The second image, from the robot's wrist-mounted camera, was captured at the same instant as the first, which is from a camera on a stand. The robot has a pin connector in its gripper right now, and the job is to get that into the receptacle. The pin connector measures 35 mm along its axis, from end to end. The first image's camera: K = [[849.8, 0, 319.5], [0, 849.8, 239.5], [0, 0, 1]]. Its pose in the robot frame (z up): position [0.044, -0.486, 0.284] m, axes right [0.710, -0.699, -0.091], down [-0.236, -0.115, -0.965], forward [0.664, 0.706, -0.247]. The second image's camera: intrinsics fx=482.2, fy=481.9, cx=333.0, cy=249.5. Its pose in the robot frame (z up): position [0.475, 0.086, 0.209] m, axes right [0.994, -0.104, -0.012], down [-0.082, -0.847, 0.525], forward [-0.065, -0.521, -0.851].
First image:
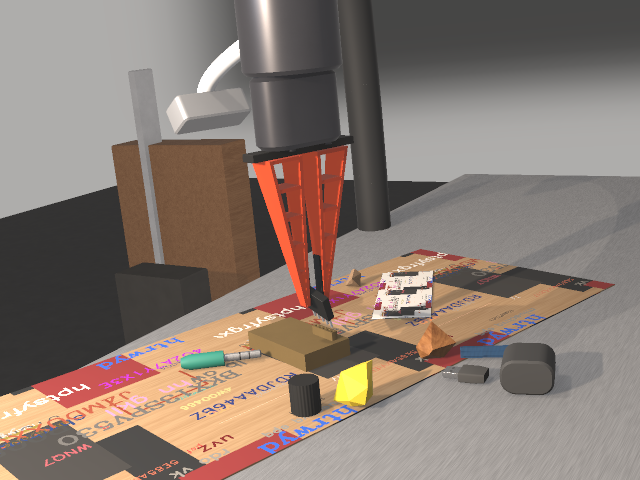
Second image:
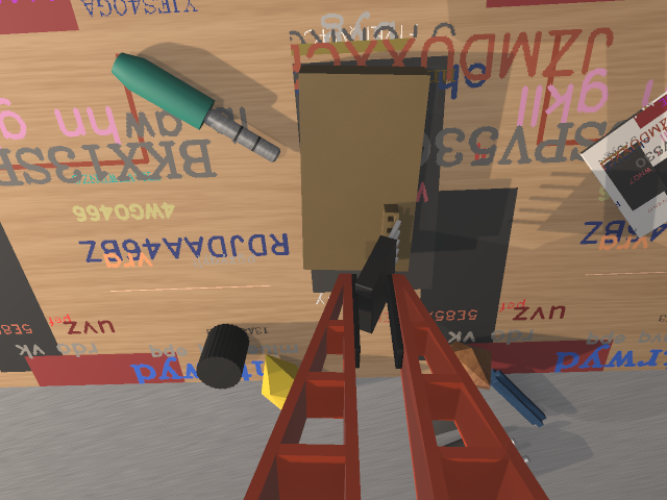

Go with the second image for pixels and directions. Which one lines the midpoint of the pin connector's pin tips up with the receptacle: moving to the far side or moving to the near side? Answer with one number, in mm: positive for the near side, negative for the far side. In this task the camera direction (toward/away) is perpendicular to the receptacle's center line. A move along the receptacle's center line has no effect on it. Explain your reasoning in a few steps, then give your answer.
The second image: tip at [397, 240], receptacle at [389, 242]
The first image: tip at [323, 321], receptacle at [324, 328]
Let g be the gap along the axis, d the offset away from the second image's camera, and s the offset to the right in the second image
s ≈ 3.2 mm
In the second image it looks 0.0 mm out along the axis: 0.52 g + 0.85 d - 0.01 s = 0.0
In the first image it looks 5.8 mm out along the axis: 0.94 g - 0.22 d + 0.26 s = 5.8
Solving: g = 4.6 mm, d = -2.8 mm
=> -2.8
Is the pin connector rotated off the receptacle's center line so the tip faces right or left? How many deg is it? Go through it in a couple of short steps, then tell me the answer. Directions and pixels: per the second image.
Tip at [397, 240]
30 mm back along its center line: [368, 300]
If it were straight, that would be at [406, 287]
The difference has a component of 40.4 px left
At about 2.99 px/mm, that's 40.4 / 2.99 = 13.5 mm
Its tail end leans asin(13.5 / 30) = 27° that way, so its tip points right
=> Right, 27°
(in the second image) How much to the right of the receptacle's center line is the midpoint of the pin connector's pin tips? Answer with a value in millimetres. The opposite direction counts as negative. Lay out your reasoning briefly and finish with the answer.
Tip at [397, 240], receptacle at [389, 242]
Gap along the axis ≈ 4.6 mm
Pushed straight in, it lands at [396, 234]
Its miss has a component of 8.2 px right
Scale that way ≈ 2.58 px/mm
Offset = 8.2 / 2.58 = 3.2 mm
=> 3.2
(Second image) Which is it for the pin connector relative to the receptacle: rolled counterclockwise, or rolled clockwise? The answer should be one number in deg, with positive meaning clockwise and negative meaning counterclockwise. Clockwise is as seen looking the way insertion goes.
0
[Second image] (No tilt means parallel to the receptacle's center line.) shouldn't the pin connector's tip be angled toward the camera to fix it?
no
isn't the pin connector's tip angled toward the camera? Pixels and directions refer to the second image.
yes
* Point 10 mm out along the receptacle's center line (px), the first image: [323, 316]
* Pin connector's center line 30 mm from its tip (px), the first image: [315, 296]
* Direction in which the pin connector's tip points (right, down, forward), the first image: [0.22, 0.71, 0.67]
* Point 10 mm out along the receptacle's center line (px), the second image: [391, 255]
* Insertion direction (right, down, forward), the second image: [0.01, -0.53, 0.85]
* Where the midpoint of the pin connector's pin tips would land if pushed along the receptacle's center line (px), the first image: [324, 326]
